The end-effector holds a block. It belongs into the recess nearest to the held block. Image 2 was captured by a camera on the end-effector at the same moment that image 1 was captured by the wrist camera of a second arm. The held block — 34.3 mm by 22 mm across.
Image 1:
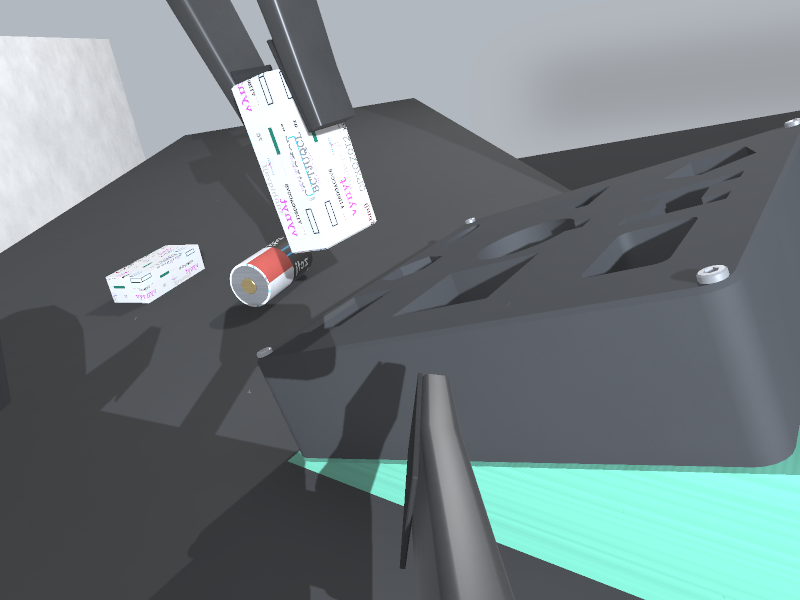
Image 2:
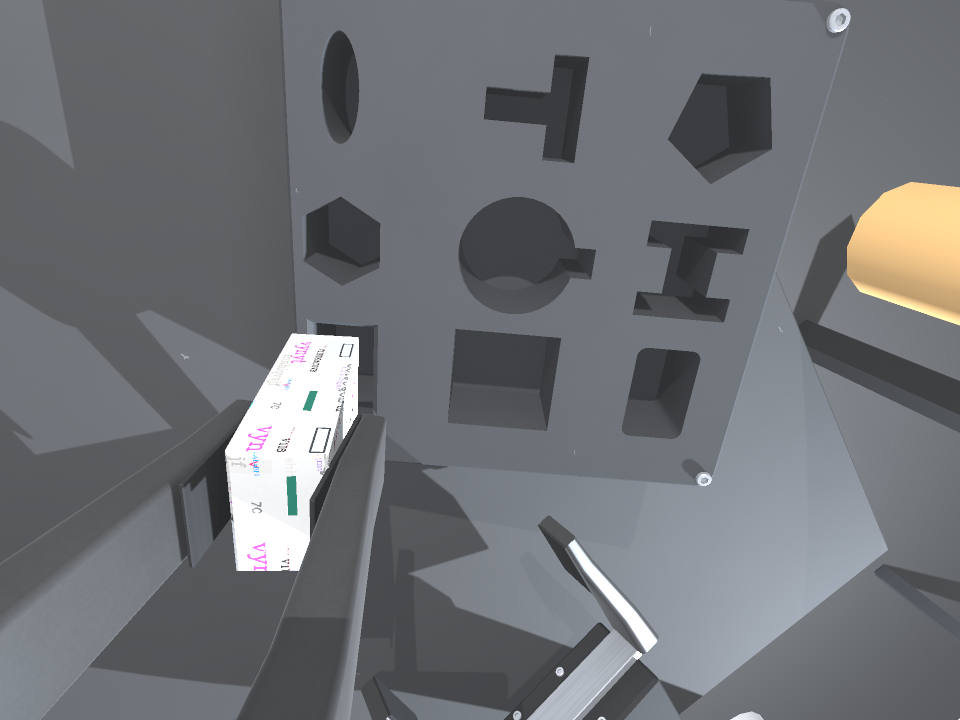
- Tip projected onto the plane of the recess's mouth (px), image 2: (347, 347)
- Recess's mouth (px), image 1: (347, 310)
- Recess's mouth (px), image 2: (343, 368)
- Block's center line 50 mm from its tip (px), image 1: (297, 127)
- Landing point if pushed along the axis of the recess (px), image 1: (363, 301)

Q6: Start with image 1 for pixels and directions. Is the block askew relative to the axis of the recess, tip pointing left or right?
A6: Left

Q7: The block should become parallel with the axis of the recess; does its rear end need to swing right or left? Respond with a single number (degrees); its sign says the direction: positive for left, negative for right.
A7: 4

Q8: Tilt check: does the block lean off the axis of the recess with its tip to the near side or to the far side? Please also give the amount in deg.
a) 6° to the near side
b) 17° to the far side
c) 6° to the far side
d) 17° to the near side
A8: c

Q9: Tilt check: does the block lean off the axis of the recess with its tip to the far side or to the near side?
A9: Far side
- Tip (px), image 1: (335, 238)
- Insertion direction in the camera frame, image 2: [0.01, -0.39, 0.92]
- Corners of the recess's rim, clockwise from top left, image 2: (311, 324), (373, 329), (372, 410), (314, 405)
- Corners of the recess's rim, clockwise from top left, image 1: (302, 331), (354, 298), (390, 289), (339, 324)
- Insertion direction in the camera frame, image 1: [0.38, 0.90, 0.20]

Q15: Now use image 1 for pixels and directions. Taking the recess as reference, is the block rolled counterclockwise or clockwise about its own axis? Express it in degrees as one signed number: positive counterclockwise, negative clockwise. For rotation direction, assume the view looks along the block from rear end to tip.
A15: -1
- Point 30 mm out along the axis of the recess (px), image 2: (322, 401)

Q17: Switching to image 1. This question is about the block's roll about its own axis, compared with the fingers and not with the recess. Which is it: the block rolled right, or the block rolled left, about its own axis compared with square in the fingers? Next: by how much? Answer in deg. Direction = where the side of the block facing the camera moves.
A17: 0°

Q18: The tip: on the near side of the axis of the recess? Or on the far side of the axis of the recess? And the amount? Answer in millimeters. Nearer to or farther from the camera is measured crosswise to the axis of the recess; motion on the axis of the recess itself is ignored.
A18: Far side, 5.1 mm
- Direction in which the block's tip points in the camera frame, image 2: [-0.11, -0.40, 0.91]
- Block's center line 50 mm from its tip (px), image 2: (299, 460)
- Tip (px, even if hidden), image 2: (326, 379)
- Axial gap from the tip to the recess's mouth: 31.2 mm
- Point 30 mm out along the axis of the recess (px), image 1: (319, 248)
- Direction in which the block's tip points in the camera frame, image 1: [0.30, 0.91, 0.29]

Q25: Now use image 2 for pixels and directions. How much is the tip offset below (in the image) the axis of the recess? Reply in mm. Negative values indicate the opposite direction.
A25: -9.3

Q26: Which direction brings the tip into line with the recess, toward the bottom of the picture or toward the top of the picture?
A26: Down
